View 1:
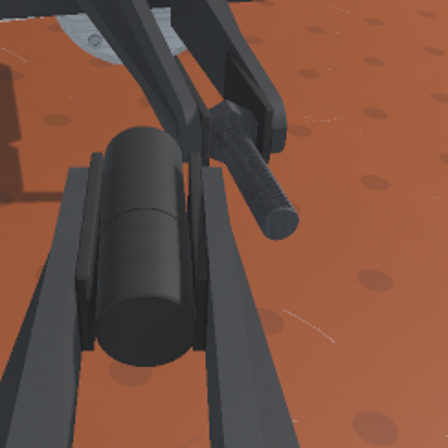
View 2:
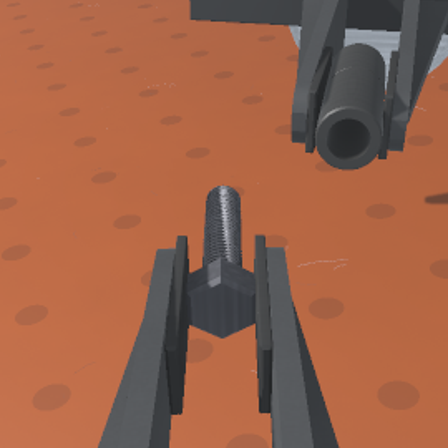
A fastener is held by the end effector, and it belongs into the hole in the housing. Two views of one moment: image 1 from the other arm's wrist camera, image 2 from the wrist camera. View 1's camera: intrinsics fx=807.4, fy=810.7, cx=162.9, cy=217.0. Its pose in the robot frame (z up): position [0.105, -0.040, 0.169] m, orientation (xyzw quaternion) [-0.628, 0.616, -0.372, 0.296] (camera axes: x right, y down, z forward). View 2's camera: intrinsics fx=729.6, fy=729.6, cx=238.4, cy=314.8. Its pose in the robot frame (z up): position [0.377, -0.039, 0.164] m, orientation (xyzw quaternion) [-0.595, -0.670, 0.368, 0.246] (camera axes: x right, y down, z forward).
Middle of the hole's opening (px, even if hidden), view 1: (142, 159)
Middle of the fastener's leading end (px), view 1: (280, 224)
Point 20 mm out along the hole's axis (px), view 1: (141, 106)
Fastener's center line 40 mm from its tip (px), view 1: (224, 128)
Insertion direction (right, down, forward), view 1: [0.03, 0.59, -0.81]
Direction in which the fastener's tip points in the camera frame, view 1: [0.21, 0.56, -0.80]
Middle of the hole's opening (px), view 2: (348, 139)
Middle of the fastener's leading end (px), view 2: (223, 200)
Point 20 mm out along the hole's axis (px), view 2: (342, 181)
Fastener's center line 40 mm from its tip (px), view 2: (221, 305)
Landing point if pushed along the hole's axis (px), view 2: (223, 198)
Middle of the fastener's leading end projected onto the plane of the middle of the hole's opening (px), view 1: (281, 227)
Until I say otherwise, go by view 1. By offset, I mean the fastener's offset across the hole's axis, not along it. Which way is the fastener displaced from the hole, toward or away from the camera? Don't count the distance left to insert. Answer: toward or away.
away
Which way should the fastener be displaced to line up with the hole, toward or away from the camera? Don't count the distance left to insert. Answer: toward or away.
toward
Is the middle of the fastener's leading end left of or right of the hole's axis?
Right
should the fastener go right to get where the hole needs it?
no
